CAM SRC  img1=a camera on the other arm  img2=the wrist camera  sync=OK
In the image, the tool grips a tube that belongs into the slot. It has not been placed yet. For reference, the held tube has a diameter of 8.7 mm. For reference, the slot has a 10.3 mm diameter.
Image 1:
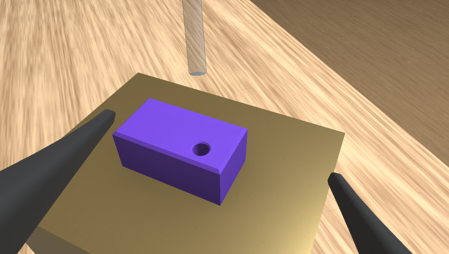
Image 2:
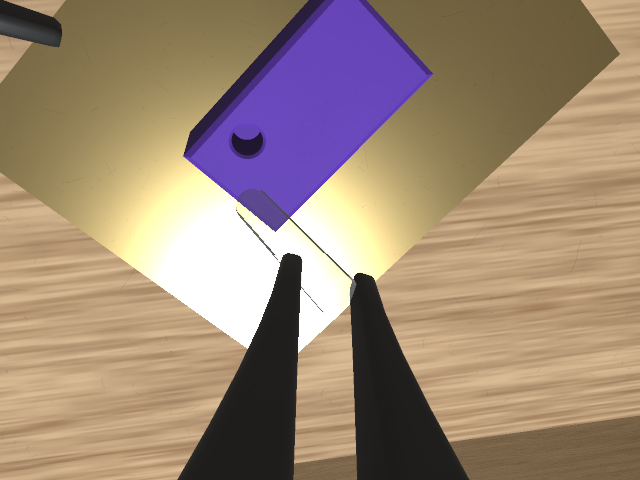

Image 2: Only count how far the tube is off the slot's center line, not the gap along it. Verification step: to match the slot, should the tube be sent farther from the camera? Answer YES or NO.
NO
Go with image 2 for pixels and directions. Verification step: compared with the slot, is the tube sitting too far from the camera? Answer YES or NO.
YES
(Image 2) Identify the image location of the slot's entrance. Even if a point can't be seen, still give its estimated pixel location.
[247, 141]
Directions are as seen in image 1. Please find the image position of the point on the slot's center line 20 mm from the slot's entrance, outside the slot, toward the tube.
[199, 124]
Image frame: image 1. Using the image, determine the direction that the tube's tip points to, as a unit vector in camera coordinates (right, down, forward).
[0.05, 0.92, 0.40]
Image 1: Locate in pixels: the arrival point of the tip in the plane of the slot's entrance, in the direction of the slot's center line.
[202, 147]
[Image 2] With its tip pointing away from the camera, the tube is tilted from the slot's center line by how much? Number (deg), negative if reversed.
-3.8
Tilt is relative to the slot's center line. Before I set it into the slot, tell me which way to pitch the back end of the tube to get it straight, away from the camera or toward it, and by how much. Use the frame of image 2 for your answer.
Toward the camera by 3.8°
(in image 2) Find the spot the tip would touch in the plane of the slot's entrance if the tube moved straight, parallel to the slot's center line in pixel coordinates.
[248, 144]
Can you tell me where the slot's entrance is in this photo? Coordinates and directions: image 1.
[200, 148]
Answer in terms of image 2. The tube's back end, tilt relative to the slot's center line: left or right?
Right
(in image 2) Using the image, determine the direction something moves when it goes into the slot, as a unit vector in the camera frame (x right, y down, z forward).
[-0.12, -0.42, 0.90]
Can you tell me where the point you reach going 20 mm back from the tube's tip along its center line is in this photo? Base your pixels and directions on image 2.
[283, 237]
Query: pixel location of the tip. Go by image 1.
[197, 73]
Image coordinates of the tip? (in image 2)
[250, 203]
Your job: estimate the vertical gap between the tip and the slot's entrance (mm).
53.2
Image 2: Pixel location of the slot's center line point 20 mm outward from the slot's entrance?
[248, 159]
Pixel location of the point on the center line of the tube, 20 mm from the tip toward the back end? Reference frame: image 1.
[194, 31]
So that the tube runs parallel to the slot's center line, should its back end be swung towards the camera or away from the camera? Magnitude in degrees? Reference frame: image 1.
20.5 degrees towards
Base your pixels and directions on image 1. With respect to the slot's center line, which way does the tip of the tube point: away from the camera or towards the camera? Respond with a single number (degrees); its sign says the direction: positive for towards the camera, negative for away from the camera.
+20.5
